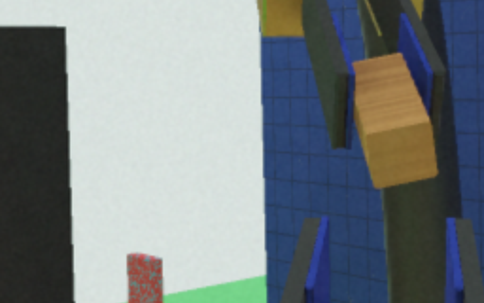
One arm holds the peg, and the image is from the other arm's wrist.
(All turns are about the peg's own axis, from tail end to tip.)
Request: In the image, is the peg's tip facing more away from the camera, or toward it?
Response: toward
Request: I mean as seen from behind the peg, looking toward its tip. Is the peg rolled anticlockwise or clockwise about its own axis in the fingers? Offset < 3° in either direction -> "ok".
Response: clockwise
